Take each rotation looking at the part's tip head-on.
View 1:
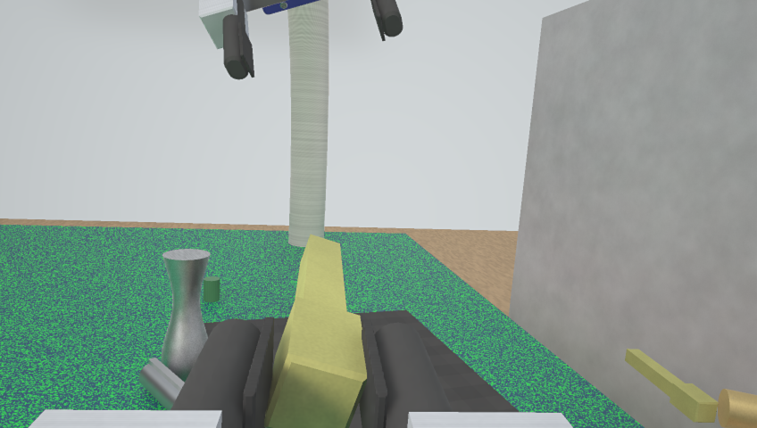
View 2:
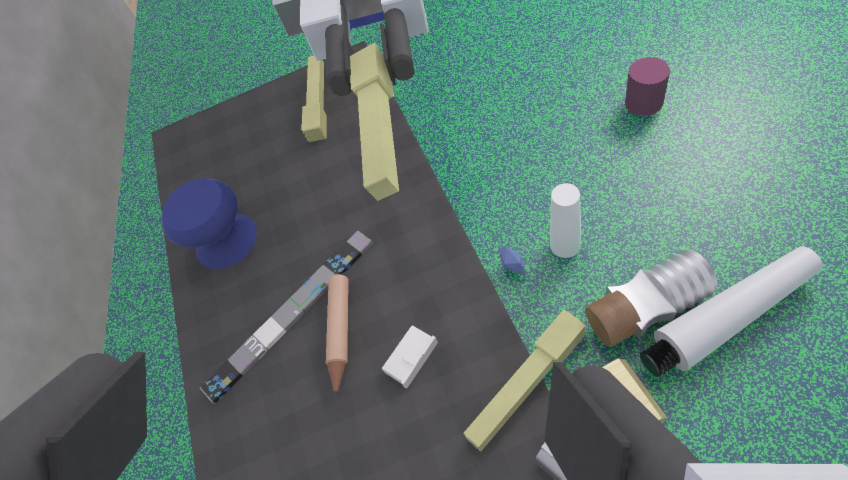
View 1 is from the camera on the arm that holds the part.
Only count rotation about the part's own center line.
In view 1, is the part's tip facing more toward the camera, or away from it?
away
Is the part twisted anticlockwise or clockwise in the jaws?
anticlockwise
